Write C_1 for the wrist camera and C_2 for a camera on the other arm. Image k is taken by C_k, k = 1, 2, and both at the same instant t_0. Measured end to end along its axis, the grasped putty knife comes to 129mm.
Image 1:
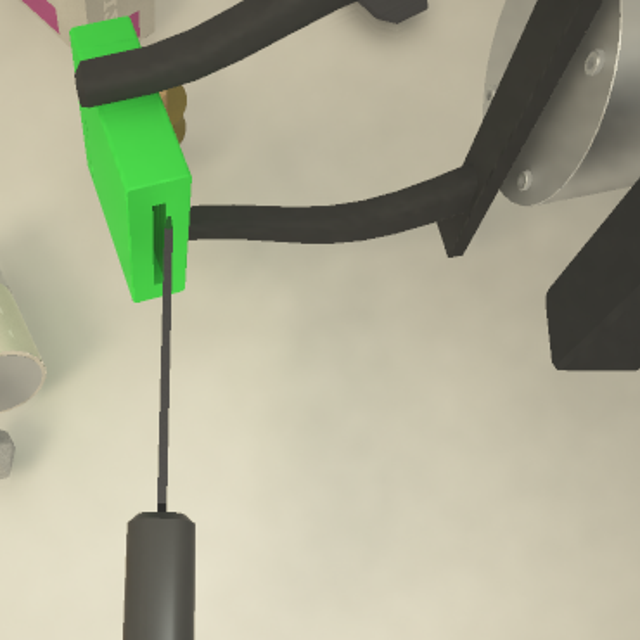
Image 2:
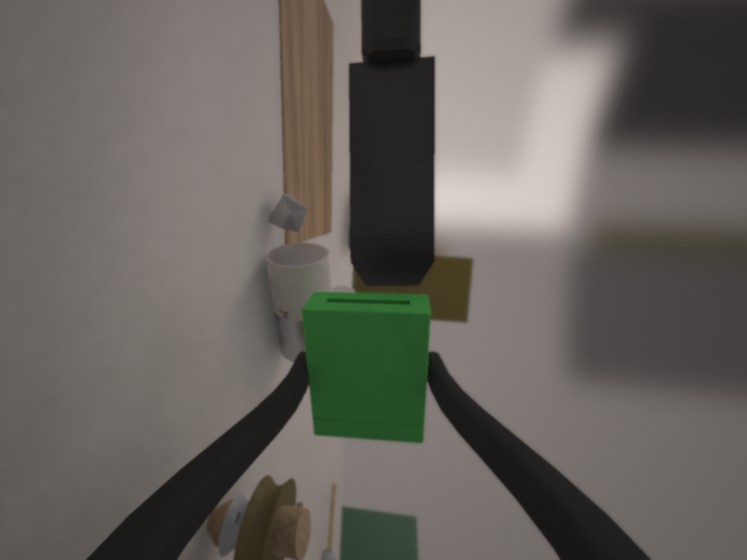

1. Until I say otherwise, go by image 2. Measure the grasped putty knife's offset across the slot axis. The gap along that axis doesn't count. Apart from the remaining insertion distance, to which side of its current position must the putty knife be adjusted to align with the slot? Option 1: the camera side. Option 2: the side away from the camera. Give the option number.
2

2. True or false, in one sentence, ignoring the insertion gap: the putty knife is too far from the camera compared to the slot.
False, it is not too far from the camera.

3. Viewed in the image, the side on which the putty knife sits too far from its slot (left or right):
Right

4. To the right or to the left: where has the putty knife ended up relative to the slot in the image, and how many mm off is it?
To the right, 8 mm

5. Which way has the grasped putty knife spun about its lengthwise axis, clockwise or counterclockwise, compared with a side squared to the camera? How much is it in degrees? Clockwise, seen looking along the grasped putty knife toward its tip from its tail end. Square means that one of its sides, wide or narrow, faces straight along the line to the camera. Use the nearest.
2 degrees clockwise

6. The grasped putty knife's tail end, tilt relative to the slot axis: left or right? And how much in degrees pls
0 degrees

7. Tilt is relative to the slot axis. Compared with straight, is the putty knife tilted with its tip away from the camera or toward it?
It's tilted with its tip toward the camera.
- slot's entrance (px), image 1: (159, 247)
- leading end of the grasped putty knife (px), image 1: (168, 242)
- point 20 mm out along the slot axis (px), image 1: (181, 308)
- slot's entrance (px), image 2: (367, 301)
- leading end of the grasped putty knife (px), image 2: (392, 285)
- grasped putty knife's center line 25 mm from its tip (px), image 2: (391, 210)
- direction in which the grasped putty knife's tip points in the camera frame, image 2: [0.01, 1.00, 0.04]
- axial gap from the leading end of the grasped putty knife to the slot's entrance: 6 mm
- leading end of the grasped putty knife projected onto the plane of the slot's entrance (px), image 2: (391, 302)
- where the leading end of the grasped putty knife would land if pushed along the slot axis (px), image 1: (161, 223)
